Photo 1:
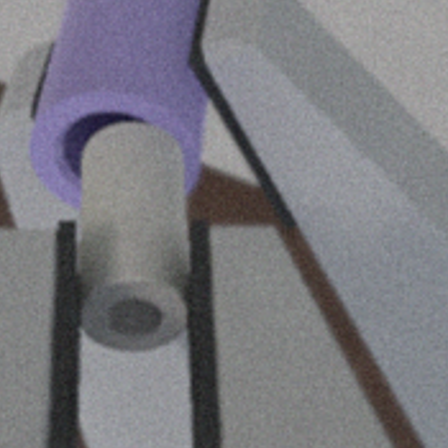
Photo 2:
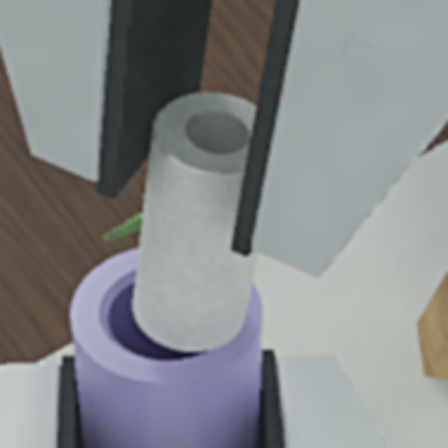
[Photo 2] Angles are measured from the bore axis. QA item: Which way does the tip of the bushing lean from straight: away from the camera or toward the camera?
The tip leans 3° away from the camera.
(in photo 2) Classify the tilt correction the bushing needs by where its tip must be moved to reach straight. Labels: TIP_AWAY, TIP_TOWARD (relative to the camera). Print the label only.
TIP_TOWARD
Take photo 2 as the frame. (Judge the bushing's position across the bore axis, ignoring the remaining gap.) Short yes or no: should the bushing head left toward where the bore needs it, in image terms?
Yes
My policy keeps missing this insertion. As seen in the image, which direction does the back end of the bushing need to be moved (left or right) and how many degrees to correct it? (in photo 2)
Left, 6 degrees
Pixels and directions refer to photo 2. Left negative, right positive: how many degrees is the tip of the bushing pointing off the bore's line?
-6°
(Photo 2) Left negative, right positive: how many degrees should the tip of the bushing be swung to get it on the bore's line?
6°
